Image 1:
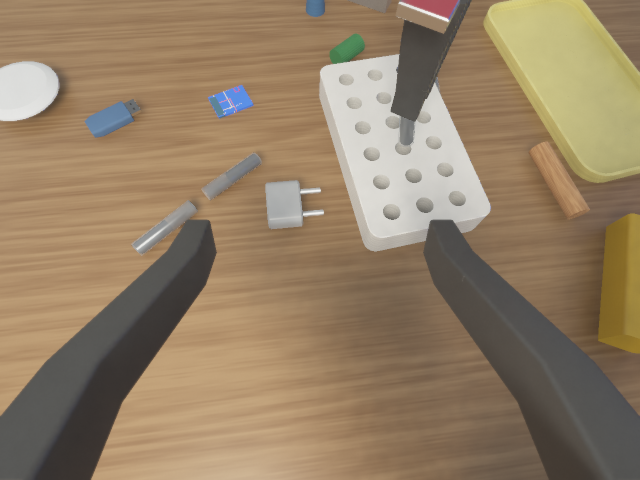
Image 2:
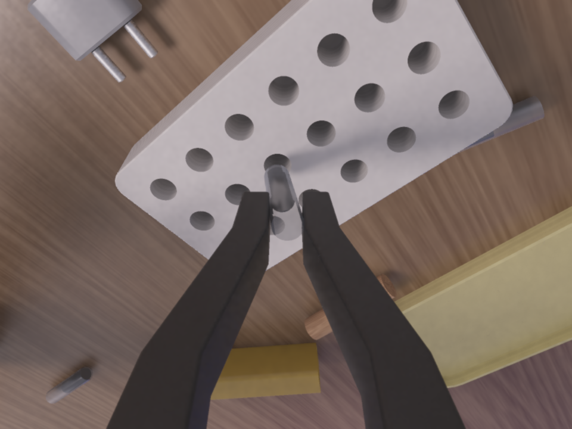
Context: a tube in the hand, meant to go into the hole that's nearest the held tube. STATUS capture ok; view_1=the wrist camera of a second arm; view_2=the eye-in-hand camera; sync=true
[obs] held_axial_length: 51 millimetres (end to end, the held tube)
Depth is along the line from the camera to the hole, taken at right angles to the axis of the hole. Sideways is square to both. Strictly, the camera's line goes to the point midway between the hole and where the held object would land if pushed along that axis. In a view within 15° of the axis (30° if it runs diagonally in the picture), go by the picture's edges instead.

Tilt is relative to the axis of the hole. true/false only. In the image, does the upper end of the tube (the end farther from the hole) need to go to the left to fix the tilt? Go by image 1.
false
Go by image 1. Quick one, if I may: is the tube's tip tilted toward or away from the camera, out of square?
Toward
